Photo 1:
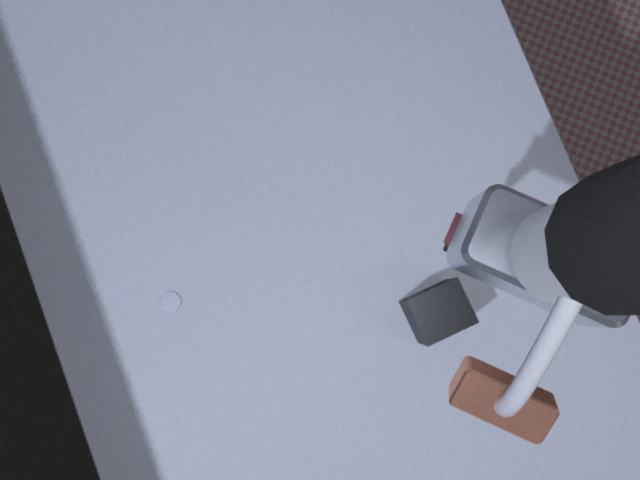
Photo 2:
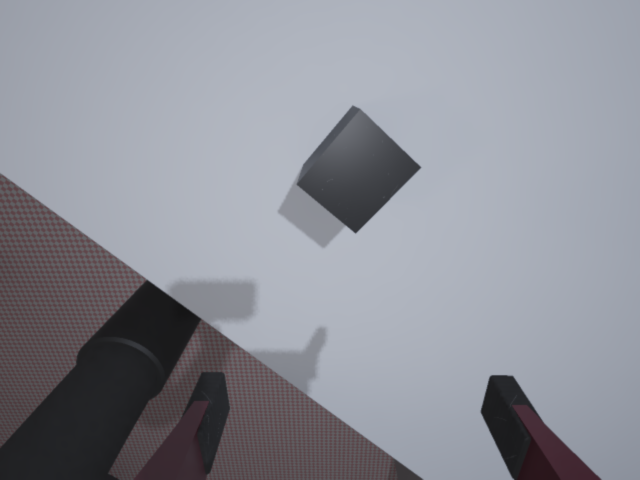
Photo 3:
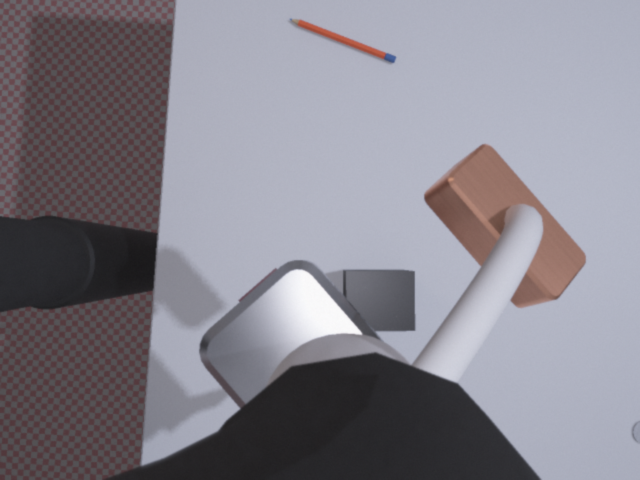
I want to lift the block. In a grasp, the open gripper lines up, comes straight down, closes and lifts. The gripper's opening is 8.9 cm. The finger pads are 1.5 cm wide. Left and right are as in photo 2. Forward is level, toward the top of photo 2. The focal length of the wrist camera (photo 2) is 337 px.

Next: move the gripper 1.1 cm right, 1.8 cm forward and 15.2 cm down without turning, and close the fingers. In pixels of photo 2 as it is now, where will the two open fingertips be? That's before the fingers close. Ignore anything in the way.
[295, 207] and [416, 207]

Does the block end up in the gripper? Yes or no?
No
